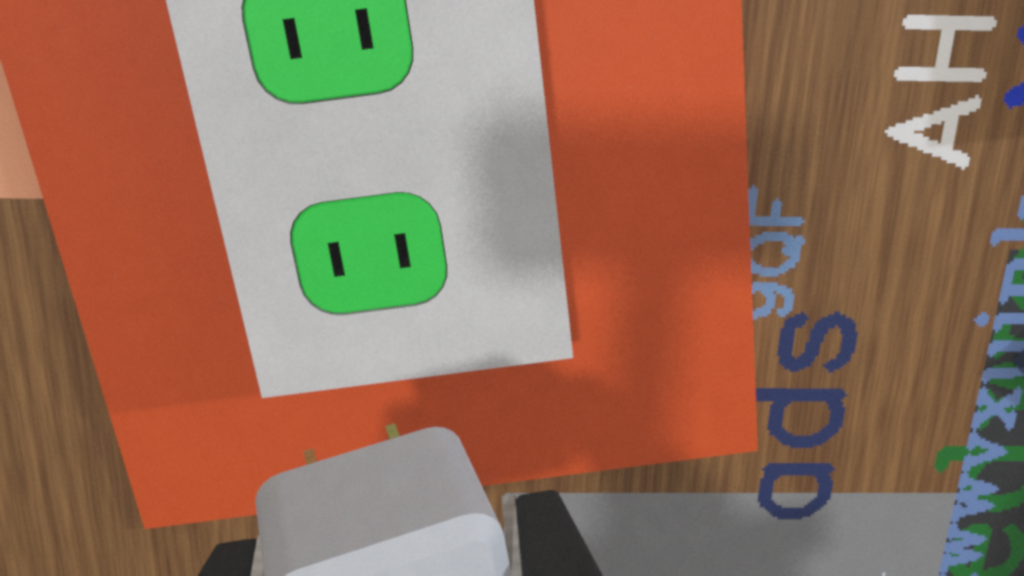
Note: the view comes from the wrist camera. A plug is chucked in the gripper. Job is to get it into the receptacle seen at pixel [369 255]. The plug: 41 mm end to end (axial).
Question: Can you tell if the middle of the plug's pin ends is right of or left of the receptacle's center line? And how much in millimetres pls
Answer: 5.1 mm right
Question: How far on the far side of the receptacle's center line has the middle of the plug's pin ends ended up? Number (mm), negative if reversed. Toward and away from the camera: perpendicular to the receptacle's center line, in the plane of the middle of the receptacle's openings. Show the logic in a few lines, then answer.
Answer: Tip at (353, 452), receptacle at (369, 255)
Gap along the axis ≈ 45.1 mm
Pushed straight in, it lands at (378, 333)
Its miss has a component of 74.5 px away from the camera
Scale that way ≈ 4.8 px/mm
Offset = 74.5 / 4.8 = 15.5 mm
Final answer: 15.5
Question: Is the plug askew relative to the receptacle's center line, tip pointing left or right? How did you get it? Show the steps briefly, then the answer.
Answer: Tip at (353, 452)
20 mm back along its center line: (376, 532)
If it were straight, that would be at (337, 529)
The difference has a component of 39.0 px right
At about 7.43 px/mm, that's 39.0 / 7.43 = 5.2 mm
Its rear end leans asin(5.2 / 20) = 15° that way, so its tip points left
Final answer: Left
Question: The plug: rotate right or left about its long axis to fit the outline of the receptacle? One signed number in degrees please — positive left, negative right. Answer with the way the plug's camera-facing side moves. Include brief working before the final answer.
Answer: Across its tip, its midline runs from (308, 466) to (398, 438)
Matched to the receptacle, that would run from (307, 464) to (398, 440)
So it's rolled about 3° left
Final answer: -3
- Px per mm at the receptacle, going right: 5.3
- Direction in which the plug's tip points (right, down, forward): [-0.29, -0.40, 0.87]
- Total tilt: 15°
